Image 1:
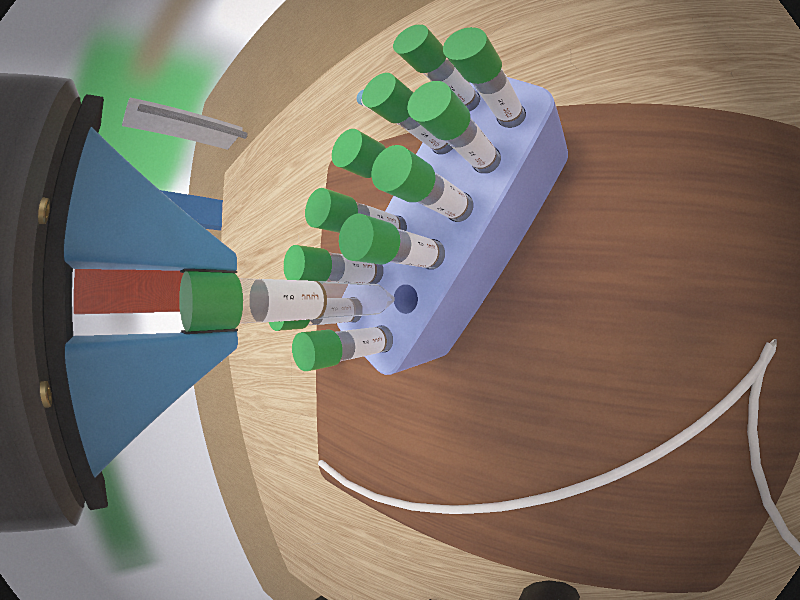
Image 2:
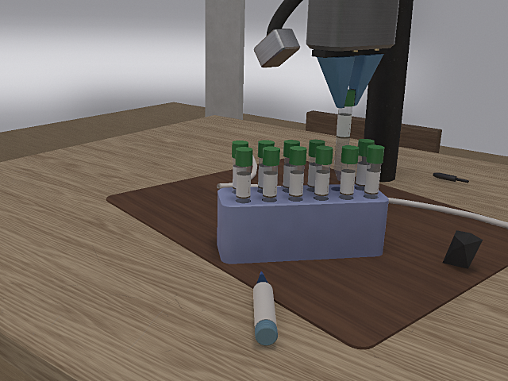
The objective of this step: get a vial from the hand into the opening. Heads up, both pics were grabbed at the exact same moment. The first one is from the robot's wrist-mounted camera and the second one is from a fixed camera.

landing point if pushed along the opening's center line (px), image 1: [403, 299]
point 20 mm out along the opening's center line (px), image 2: [339, 169]
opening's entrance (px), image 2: [338, 189]
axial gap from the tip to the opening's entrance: 0.0095 m
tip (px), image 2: [339, 180]
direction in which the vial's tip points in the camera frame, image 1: [0.59, 0.00, 0.81]
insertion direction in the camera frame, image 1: [0.59, 0.00, 0.81]

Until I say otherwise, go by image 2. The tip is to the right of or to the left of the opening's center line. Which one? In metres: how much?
right, 0.0007 m

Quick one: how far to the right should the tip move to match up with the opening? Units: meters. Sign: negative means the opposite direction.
-0.0007
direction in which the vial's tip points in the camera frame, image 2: [-0.03, 0.95, 0.32]
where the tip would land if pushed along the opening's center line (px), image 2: [338, 189]
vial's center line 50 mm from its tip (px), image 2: [343, 130]
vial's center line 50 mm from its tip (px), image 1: [299, 300]
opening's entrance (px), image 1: [405, 299]

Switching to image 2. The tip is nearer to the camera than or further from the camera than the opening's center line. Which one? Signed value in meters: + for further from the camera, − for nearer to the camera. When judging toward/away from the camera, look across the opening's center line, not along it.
-0.0005

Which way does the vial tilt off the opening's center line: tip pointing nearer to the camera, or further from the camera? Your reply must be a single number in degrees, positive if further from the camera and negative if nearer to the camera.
0
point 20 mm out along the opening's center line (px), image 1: [378, 299]
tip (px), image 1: [391, 299]
